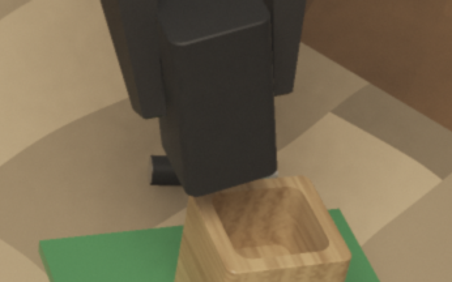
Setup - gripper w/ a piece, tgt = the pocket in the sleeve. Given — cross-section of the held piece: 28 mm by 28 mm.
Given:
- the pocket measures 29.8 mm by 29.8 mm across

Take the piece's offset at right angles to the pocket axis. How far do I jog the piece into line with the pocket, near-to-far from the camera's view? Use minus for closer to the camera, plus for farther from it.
-2.2 mm
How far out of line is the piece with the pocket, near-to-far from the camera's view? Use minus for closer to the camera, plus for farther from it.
+2.2 mm
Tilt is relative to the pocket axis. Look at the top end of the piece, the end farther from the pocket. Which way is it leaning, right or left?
Left
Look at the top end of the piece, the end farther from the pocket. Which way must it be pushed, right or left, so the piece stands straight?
Right
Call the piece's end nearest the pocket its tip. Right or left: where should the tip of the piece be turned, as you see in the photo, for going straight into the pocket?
left
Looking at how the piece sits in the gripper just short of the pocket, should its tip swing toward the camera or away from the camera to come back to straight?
Its tip should swing 6.3° toward the camera.
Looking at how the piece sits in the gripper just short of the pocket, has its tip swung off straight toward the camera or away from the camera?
Its tip has swung 6.3° away from the camera.
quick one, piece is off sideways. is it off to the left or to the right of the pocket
to the left
